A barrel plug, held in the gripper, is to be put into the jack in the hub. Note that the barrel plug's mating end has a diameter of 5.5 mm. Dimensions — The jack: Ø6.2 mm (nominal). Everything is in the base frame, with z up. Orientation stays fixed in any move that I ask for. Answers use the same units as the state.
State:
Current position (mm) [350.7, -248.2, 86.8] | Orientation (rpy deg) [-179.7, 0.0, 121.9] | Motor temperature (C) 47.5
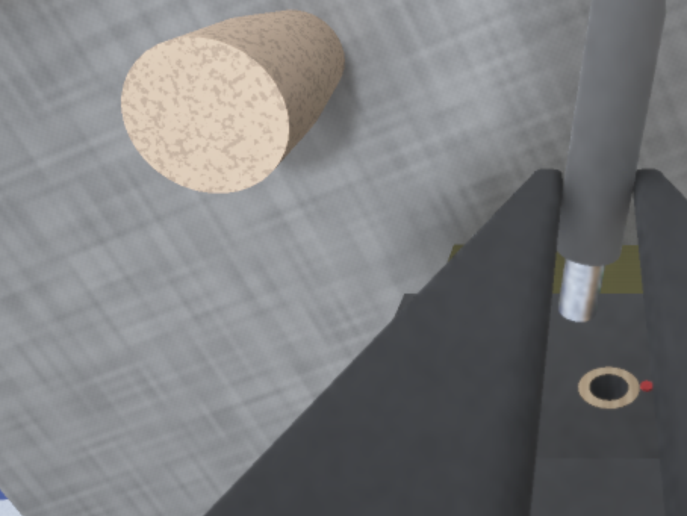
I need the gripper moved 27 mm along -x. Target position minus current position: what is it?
[-27.0, 0.0, 0.0]
